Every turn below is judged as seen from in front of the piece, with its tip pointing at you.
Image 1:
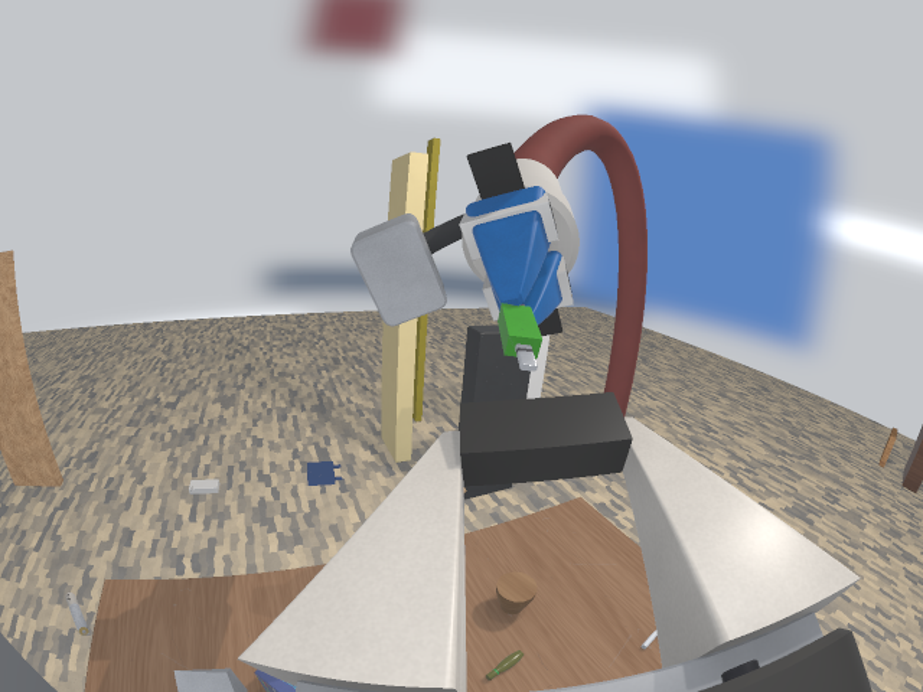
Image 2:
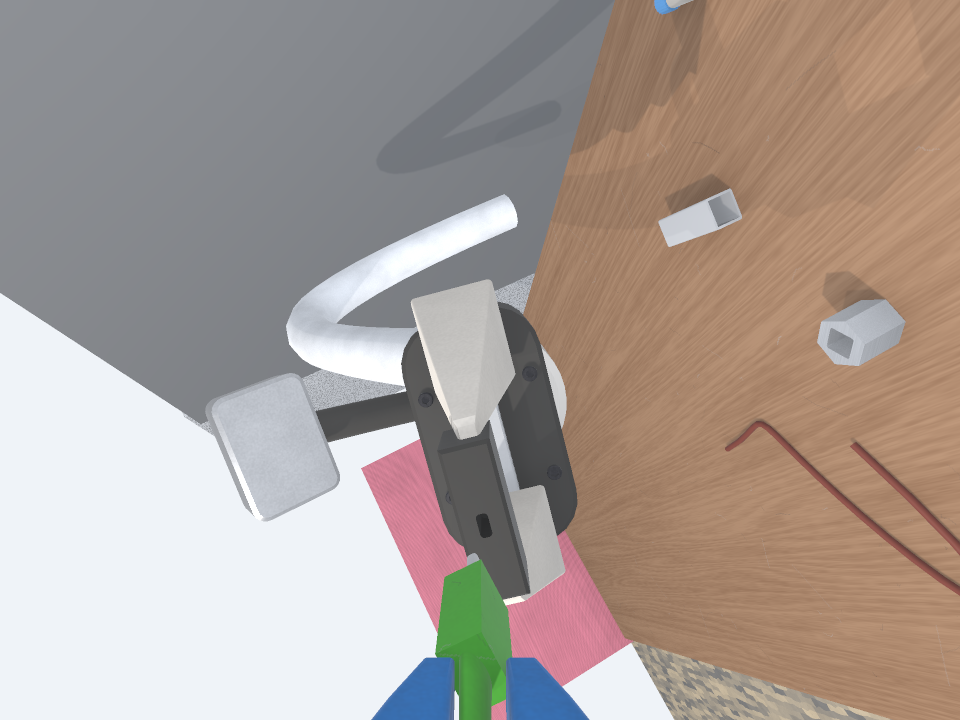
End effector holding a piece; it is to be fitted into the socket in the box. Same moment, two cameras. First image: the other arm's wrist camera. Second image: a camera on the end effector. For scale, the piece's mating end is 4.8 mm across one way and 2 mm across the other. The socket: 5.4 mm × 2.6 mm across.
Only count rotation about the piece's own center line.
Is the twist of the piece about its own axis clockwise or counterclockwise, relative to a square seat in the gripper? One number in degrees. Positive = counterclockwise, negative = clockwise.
-27
